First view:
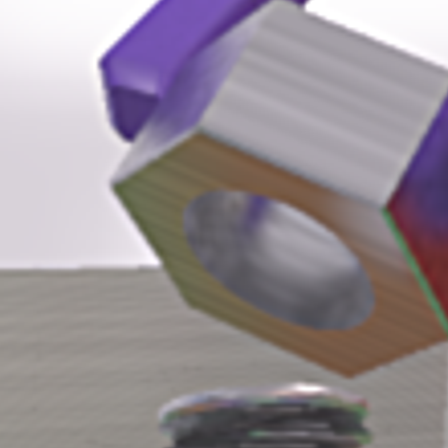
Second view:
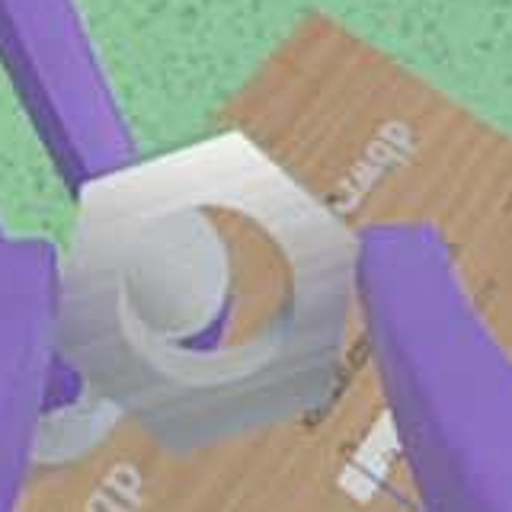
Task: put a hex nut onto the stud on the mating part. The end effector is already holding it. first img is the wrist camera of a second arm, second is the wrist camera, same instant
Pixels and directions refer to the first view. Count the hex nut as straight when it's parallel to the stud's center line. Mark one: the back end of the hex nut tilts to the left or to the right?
right

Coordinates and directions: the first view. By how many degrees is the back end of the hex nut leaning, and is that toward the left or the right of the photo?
27.9°, toward the right.

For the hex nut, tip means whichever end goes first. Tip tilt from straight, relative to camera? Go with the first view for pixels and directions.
19.0° toward the camera.

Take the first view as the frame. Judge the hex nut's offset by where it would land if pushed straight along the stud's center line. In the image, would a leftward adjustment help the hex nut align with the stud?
Yes

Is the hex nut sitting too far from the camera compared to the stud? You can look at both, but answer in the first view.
Yes

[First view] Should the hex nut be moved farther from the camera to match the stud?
No

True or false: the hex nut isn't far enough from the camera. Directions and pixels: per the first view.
False
